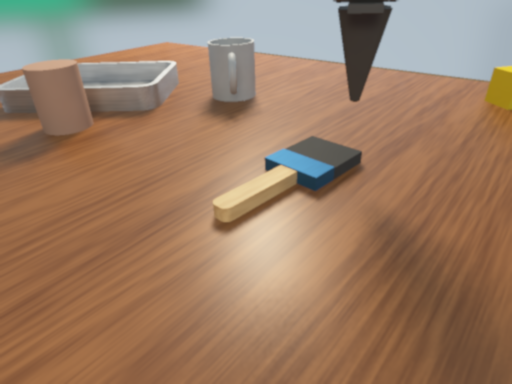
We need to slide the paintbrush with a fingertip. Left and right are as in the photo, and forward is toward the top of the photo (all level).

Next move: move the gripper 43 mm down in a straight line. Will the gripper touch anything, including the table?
No.
